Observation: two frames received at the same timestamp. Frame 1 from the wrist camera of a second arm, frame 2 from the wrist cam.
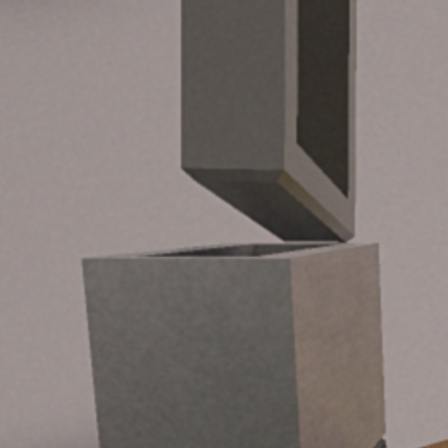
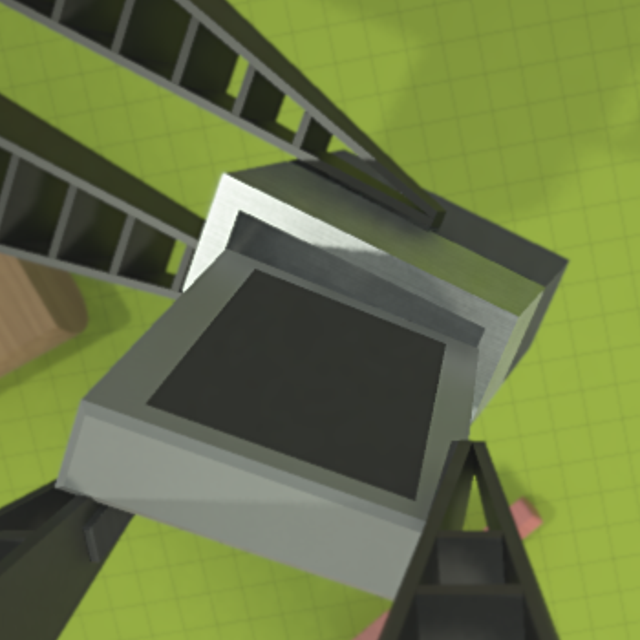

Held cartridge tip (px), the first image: (280, 215)
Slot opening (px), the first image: (256, 249)
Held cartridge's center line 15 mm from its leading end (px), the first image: (281, 90)
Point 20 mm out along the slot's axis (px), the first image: (246, 73)
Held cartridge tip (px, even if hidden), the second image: (345, 328)
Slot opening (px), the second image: (349, 304)
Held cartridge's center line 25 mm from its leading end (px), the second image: (321, 381)
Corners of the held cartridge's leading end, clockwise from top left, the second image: (231, 255), (471, 350), (451, 396), (215, 305)
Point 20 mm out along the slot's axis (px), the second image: (306, 329)
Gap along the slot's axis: 3.9 mm
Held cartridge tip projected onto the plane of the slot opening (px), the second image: (352, 323)
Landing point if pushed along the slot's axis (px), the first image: (282, 248)
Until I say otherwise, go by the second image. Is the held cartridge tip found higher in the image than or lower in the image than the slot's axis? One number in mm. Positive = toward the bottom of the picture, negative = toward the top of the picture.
3.1
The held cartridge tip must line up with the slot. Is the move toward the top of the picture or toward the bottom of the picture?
Up
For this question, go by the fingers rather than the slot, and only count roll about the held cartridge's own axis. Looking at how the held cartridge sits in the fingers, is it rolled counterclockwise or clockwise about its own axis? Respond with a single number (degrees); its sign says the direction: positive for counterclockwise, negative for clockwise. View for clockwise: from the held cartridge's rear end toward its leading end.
-24
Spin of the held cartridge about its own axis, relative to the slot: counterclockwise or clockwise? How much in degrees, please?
1° counterclockwise
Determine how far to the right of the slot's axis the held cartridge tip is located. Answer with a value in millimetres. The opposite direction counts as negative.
0.3
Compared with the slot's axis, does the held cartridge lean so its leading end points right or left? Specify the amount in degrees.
10° left
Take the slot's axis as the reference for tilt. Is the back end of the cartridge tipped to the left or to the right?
right
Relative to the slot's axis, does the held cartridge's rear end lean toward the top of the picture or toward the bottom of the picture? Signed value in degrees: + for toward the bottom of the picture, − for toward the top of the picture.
5
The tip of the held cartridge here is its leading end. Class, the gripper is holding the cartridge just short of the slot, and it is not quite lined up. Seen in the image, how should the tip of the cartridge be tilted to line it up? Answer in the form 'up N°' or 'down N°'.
down 5°
